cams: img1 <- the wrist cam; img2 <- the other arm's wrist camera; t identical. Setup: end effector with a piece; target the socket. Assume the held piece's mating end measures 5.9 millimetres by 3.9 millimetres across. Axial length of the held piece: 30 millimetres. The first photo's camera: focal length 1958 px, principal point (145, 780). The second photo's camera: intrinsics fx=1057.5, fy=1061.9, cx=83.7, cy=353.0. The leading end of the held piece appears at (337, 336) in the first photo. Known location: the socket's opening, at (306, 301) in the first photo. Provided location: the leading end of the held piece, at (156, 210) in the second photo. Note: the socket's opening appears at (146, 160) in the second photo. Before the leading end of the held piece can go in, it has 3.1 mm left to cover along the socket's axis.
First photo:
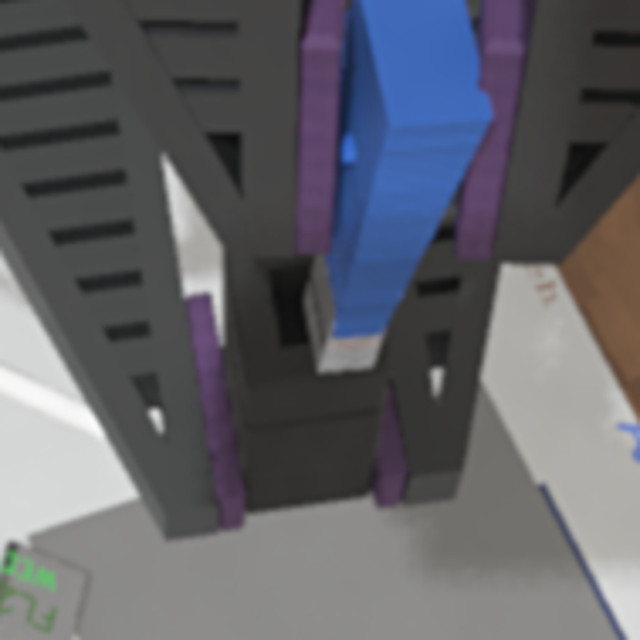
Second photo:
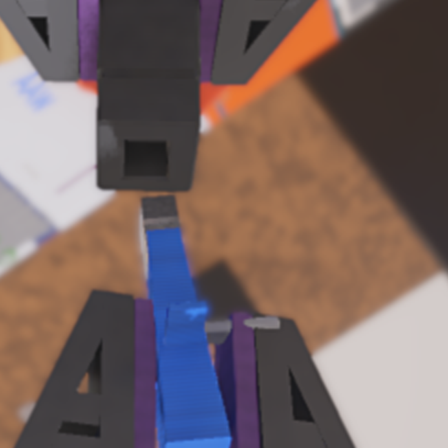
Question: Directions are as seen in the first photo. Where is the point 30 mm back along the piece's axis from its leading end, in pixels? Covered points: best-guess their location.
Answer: (423, 44)
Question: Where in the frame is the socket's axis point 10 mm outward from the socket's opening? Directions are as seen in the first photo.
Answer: (311, 227)
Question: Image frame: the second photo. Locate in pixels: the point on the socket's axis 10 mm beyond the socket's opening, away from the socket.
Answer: (145, 241)
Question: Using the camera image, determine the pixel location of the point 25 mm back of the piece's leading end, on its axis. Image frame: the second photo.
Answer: (187, 415)
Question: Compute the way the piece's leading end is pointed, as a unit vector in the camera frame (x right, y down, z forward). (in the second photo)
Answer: [-0.09, -0.88, 0.47]
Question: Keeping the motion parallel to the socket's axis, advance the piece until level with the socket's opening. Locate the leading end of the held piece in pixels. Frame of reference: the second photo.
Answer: (156, 186)
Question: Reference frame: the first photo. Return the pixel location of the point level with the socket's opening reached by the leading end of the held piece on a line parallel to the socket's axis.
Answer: (335, 357)
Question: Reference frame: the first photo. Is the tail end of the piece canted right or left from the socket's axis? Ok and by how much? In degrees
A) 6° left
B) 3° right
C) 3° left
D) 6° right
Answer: D
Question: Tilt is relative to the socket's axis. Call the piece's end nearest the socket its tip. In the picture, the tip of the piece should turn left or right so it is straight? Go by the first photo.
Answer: right
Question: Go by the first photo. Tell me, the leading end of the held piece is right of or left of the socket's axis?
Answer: right
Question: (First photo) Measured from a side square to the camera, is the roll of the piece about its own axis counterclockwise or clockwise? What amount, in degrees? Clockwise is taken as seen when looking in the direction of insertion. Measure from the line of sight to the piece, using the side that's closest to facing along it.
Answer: counterclockwise, 24°
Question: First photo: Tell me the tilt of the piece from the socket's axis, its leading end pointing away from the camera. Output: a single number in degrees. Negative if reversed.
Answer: -5
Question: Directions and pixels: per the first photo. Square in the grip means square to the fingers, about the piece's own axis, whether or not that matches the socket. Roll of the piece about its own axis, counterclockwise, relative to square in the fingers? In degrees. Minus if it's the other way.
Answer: 13
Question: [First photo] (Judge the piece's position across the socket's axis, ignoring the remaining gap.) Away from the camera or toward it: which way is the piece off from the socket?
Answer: toward
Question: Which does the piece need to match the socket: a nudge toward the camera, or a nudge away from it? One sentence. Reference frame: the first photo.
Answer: It needs a nudge away from the camera.
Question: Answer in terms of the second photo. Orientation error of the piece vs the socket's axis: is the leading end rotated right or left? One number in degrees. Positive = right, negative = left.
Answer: -7
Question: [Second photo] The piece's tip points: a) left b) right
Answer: a
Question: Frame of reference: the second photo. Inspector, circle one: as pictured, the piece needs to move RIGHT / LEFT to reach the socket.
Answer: Left
